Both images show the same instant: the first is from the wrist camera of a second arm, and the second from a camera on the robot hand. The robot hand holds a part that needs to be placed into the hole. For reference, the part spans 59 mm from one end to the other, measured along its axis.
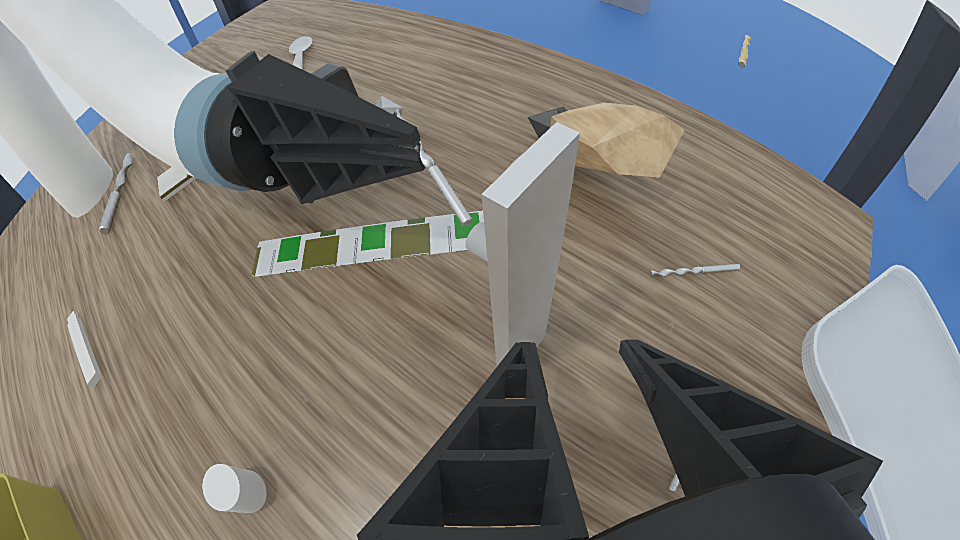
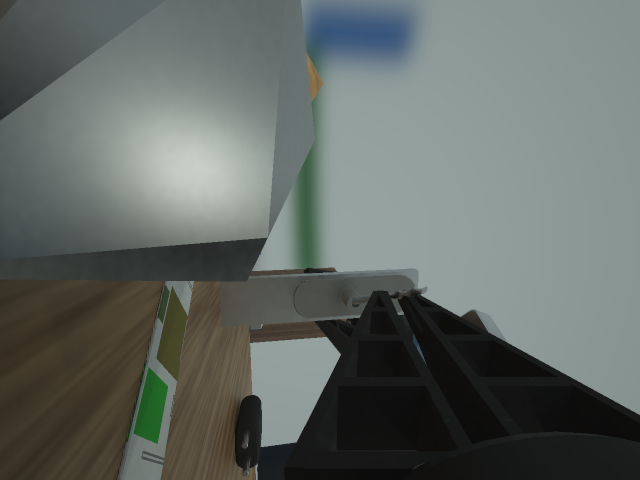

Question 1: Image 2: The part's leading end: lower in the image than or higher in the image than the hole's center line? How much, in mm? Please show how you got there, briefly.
Leading end at (354,301), hole at (355,303)
Gap along the axis ≈ 6.9 mm
Pushed straight in, it lands at (351,297)
Its miss has a component of 6.6 px toward the top of the picture
Scale that way ≈ 1.64 px/mm
Offset = 6.6 / 1.64 = 4.0 mm
Answer: Higher, 4.0 mm
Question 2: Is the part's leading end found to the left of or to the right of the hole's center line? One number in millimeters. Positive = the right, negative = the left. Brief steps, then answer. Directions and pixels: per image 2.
Leading end at (354,301), hole at (355,303)
Gap along the axis ≈ 6.9 mm
Pushed straight in, it lands at (351,297)
Its miss has a component of 4.3 px to the left
Scale that way ≈ 1.64 px/mm
Offset = 4.3 / 1.64 = 2.6 mm
Answer: -2.6
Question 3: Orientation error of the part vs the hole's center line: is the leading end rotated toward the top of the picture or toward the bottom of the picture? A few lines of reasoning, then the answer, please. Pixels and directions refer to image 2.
Leading end at (354,301)
50 mm back along its center line: (409,292)
If it were straight, that would be at (386,337)
The difference has a component of 40.0 px toward the top of the picture
At about 2.32 px/mm, that's 40.0 / 2.32 = 17.2 mm
Its back end leans asin(17.2 / 50) = 20° that way, so its leading end points toward the bottom of the picture
Answer: Down
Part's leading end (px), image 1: (468,223)
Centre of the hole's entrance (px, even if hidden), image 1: (475,236)
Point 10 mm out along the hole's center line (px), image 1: (453,222)
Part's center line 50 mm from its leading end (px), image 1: (405,127)
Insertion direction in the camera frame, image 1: [0.78, 0.51, -0.36]
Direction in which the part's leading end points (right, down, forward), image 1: [0.52, 0.82, -0.25]
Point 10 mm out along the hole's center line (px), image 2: (360,309)
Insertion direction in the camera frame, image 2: [-0.15, -0.11, 0.98]
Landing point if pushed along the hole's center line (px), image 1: (483,232)
